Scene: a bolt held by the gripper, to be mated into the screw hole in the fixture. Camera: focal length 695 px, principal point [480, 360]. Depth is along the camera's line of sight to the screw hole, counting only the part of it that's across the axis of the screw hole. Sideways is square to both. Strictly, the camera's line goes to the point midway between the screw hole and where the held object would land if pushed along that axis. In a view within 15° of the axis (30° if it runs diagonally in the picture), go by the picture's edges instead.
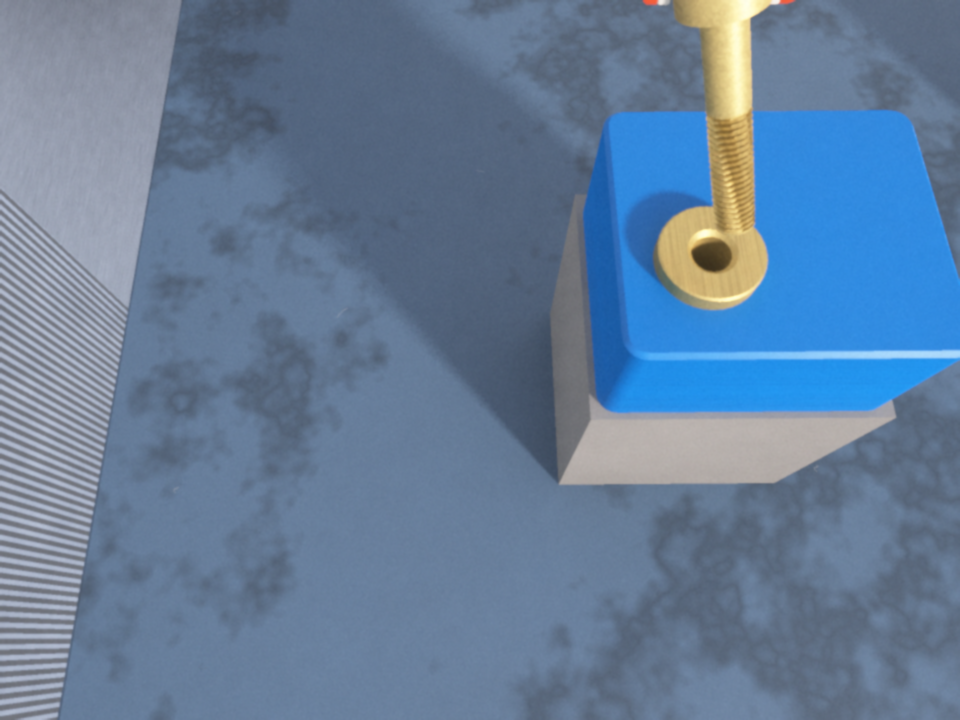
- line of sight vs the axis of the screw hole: 35°

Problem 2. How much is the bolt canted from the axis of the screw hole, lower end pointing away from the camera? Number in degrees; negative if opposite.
-9

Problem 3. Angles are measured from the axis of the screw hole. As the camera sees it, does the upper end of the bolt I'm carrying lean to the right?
No

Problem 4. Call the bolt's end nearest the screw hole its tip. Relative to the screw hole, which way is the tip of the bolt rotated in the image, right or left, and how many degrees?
Right, 26 degrees
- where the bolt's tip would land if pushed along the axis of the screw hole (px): [715, 256]
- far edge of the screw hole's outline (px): [722, 236]
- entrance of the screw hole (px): [713, 251]
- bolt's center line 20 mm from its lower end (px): [730, 137]
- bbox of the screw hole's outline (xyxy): [692, 234, 733, 269]
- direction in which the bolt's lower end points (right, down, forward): [0.29, 0.66, 0.69]

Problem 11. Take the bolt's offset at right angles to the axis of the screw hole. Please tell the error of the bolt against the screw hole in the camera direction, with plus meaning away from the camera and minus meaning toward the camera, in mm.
-0.8 mm

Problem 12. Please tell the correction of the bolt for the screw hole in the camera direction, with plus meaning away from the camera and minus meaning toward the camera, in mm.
+0.8 mm
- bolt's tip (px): [734, 224]
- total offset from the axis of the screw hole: 1.2 mm
